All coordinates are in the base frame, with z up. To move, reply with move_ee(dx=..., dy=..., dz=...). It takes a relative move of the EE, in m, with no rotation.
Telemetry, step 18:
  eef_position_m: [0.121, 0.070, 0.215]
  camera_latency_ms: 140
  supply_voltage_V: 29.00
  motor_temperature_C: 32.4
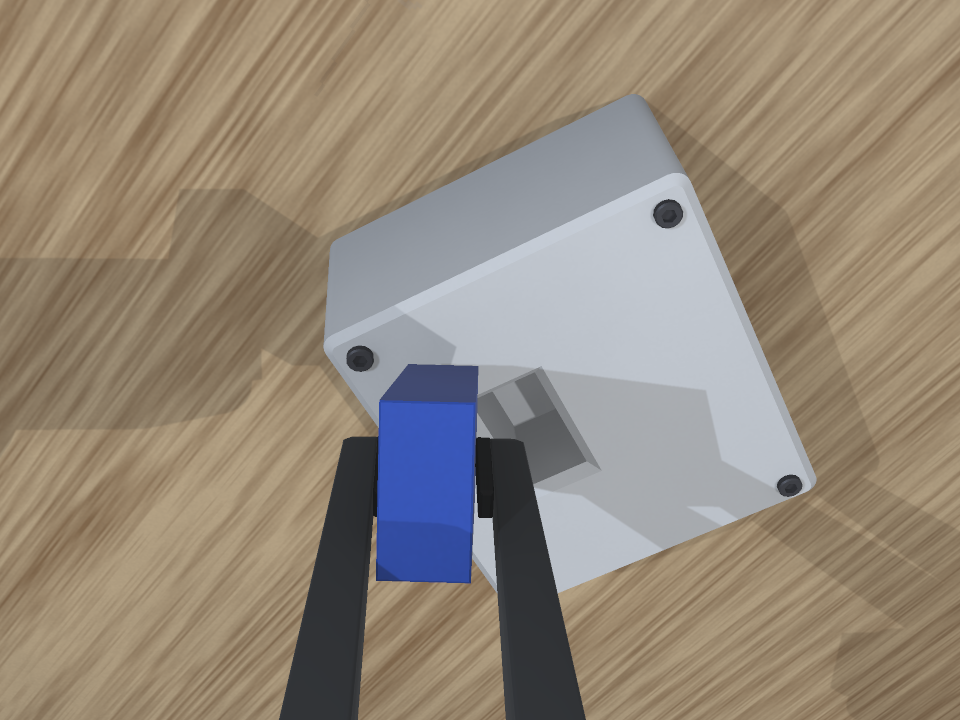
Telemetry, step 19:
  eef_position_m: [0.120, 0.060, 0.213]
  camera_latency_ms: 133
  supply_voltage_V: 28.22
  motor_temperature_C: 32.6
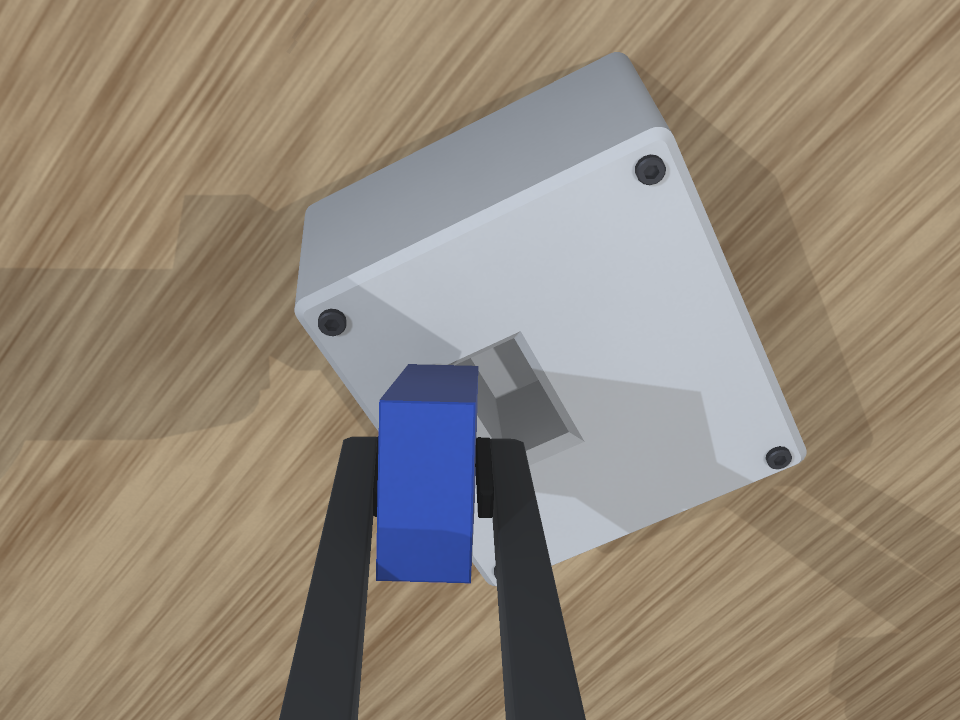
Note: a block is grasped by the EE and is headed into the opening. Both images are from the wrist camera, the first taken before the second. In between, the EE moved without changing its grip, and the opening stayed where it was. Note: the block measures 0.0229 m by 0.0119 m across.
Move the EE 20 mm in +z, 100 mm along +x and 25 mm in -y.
move_ee(dx=0.100, dy=-0.025, dz=0.020)

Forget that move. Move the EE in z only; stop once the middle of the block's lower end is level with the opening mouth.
move_ee(dx=0.000, dy=0.000, dz=-0.011)
